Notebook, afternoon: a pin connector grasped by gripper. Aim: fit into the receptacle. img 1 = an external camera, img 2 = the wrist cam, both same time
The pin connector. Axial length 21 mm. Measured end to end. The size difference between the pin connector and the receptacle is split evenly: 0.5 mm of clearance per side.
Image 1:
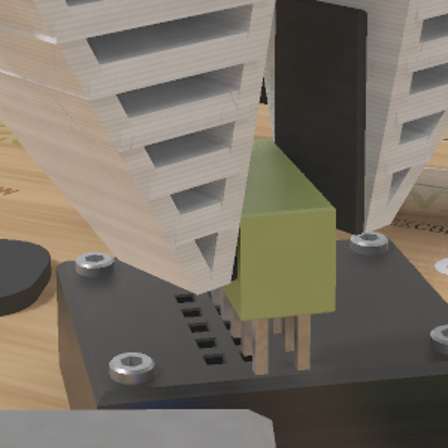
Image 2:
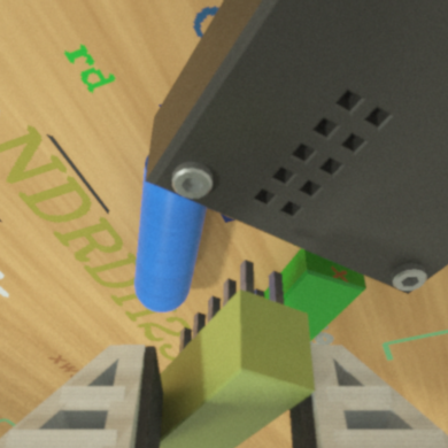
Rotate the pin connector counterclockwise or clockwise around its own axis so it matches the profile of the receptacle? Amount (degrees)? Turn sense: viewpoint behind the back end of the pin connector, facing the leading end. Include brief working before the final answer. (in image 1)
Across its leading end, its midline runs from (232, 335) to (283, 329)
Matched to the receptacle, that would run from (231, 334) to (283, 330)
So it's rolled about 1° counterclockwise
Answer: 1° clockwise
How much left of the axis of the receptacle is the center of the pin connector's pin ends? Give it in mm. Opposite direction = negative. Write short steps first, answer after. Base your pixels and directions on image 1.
Leading end at (258, 332), receptacle at (217, 325)
Gap along the axis ≈ 10.5 mm
Pushed straight in, it lands at (257, 410)
Its miss has a component of 40.0 px right
Scale that way ≈ 7.51 px/mm
Offset = 40.0 / 7.51 = 5.3 mm
Answer: -5.3
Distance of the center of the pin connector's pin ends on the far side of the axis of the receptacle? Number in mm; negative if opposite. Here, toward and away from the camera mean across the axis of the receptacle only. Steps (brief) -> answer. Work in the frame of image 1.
Image 1: leading end at (258, 332), receptacle at (217, 325)
Image 2: leading end at (228, 304), receptacle at (317, 161)
Let g be the gap along the axis, d the offset away from image 1's camera, and s the offset to the right in image 1
s ≈ 5.3 mm
In image 1 it looks -0.8 mm out along the axis: 0.91 g + 0.42 d - 0.01 s = -0.8
In image 2 it looks -17.7 mm across the axis (right is positive): 0.84 d + 0.54 s = -17.7
Solving: g = 10.5 mm, d = -24.5 mm
Answer: -24.5
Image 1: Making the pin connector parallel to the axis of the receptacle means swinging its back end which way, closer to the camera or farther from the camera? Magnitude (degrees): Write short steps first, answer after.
If it were straight, the pin connector would be seen about 65° from end-on
It's seen about 65° from end-on
Its back end leans 65 - 65 = 0°
Answer: 0°
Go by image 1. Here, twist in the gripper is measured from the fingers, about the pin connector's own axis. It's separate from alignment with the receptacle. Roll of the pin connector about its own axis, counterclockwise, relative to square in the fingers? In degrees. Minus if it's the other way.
-30
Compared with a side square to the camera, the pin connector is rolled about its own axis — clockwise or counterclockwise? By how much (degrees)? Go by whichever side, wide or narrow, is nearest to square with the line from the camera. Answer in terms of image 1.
15° counterclockwise
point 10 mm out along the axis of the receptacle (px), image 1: (217, 259)
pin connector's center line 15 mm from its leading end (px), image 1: (257, 218)
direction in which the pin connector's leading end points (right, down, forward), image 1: [0.02, 0.98, 0.22]
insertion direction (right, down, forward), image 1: [0.02, 0.98, 0.22]
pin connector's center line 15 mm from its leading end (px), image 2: (227, 386)
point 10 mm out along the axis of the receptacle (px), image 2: (324, 208)
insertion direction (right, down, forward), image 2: [0.00, -0.76, 0.65]
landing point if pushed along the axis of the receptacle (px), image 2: (228, 256)
